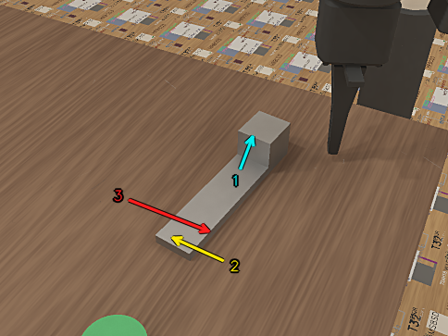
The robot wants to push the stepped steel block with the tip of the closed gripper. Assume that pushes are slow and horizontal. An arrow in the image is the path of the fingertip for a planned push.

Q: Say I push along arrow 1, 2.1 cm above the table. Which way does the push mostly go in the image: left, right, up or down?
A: up

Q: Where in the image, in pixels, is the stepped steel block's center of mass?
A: [243, 167]

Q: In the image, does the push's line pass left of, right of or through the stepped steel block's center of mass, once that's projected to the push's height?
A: Through it

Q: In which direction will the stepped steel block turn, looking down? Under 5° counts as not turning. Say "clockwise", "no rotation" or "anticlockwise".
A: no rotation
